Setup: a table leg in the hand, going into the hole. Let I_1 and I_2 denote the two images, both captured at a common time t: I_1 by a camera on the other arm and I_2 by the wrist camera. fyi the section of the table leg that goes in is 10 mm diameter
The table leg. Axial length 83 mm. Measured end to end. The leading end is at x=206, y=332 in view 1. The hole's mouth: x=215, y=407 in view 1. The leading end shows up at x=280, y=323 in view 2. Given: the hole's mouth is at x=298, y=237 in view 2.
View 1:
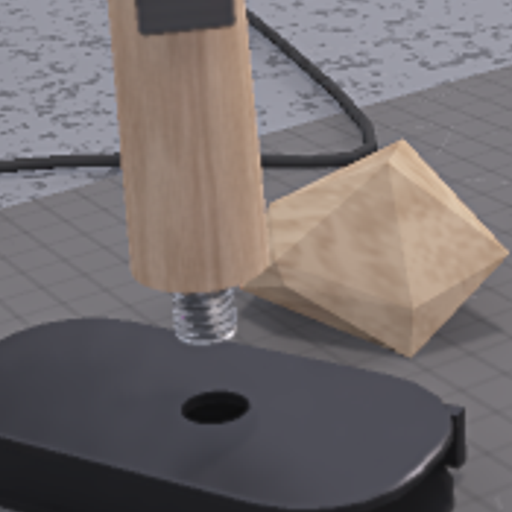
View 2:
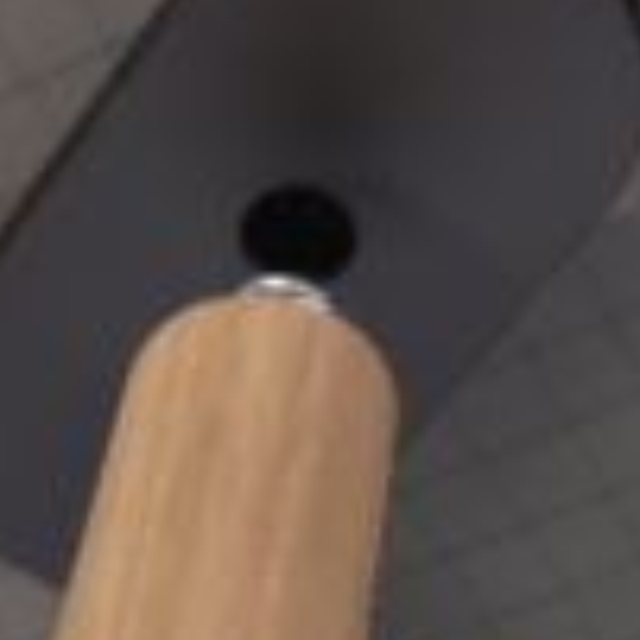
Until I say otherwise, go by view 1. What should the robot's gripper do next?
It's lined up and straight, so slide it straight in.
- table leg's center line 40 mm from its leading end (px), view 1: x=184, y=93
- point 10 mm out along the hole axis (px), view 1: x=210, y=352
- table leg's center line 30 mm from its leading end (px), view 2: x=229, y=560
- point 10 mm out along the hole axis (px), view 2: x=285, y=297
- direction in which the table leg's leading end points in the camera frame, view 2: [-0.01, -0.38, 0.92]
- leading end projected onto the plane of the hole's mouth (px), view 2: x=298, y=239
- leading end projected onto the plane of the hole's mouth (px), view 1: x=213, y=407
